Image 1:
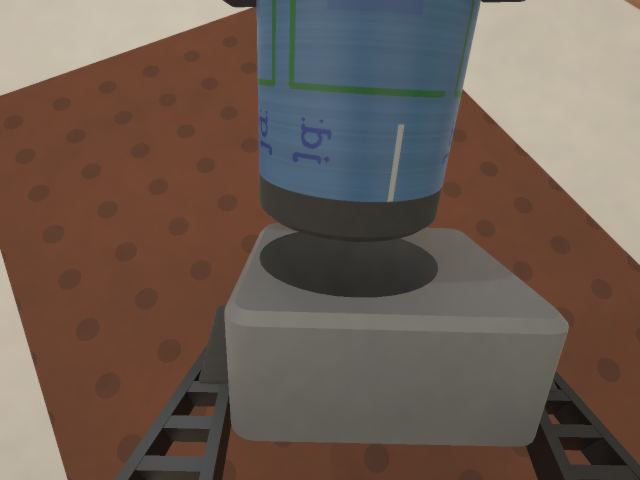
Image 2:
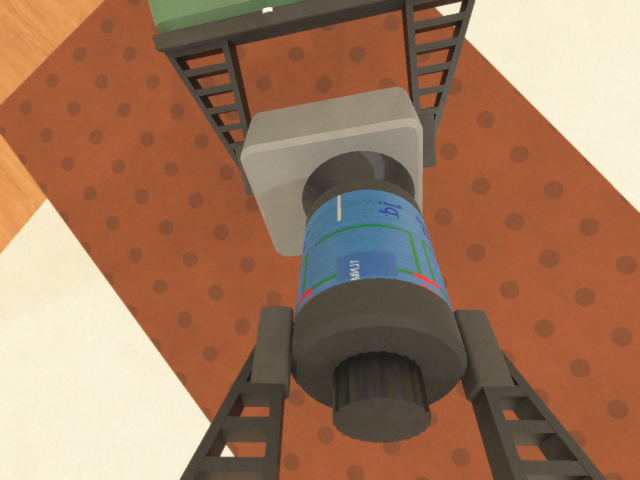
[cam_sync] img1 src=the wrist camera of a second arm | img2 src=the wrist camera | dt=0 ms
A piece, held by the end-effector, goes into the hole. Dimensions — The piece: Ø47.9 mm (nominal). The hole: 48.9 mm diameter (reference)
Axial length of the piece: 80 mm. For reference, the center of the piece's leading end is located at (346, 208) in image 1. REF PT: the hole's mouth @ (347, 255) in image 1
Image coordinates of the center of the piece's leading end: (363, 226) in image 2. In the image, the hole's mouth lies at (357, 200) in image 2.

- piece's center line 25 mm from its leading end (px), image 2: (366, 267)

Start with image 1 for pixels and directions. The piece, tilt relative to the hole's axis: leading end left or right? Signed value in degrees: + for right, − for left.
-2

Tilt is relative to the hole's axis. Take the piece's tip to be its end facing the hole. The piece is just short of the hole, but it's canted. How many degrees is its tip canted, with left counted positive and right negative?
+2°

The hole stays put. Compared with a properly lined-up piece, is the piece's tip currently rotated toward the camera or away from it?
The tip is rotated 5° away from the camera.
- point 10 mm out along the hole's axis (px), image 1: (349, 221)
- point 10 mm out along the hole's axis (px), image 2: (359, 215)
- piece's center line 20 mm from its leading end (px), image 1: (353, 134)
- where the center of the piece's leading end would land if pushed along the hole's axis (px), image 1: (343, 249)
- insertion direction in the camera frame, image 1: [-0.03, 0.94, 0.33]

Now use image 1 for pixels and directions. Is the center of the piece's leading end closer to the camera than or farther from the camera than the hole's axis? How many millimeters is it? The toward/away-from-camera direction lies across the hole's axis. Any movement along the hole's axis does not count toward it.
4 mm farther
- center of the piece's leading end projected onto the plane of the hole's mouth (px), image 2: (360, 207)

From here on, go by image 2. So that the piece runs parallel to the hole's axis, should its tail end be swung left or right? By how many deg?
1° right
